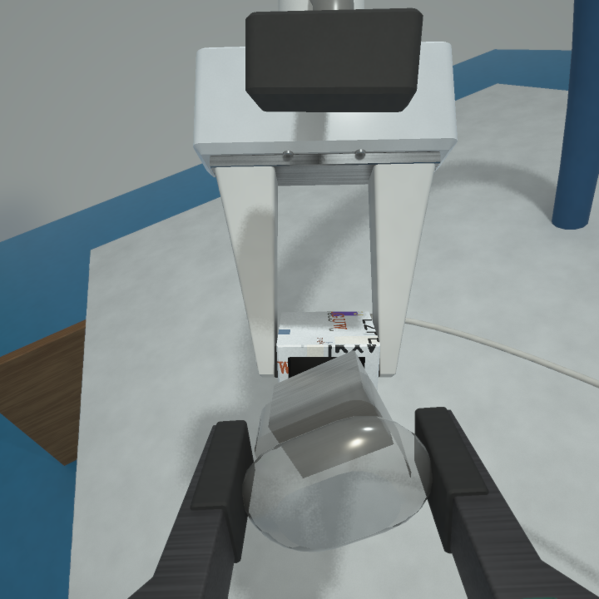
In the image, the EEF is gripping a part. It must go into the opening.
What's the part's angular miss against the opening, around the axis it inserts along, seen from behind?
27 degrees counterclockwise
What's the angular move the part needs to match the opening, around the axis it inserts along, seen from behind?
27 degrees clockwise
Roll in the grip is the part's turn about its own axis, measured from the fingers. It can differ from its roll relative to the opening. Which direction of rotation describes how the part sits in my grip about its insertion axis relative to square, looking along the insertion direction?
Counterclockwise
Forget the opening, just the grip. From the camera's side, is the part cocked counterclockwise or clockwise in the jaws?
counterclockwise
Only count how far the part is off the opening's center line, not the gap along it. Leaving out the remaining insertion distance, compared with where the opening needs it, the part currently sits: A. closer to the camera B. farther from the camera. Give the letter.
A
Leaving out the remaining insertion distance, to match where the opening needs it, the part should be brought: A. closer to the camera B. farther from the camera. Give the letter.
B
